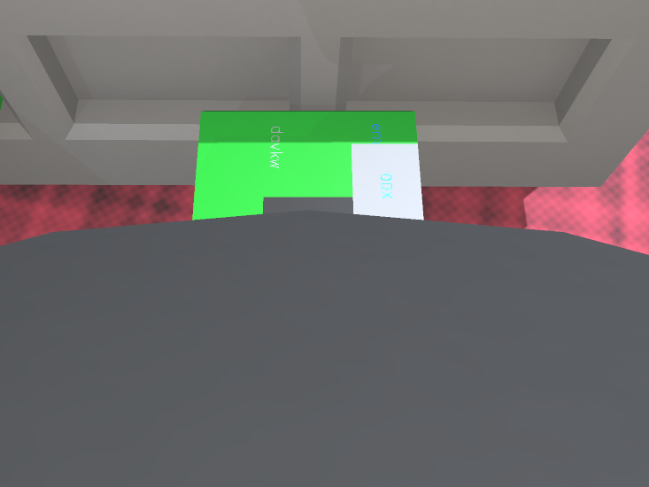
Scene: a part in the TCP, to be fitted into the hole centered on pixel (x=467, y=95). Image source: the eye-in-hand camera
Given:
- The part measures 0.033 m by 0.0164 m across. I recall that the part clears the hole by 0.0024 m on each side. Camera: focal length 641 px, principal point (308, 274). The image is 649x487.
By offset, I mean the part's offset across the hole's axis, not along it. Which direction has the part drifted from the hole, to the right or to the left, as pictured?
It has drifted to the left.
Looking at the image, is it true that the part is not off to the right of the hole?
Yes
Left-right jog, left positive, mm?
-26.0 mm
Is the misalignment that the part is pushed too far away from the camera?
Yes
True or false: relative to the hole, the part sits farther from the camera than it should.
True
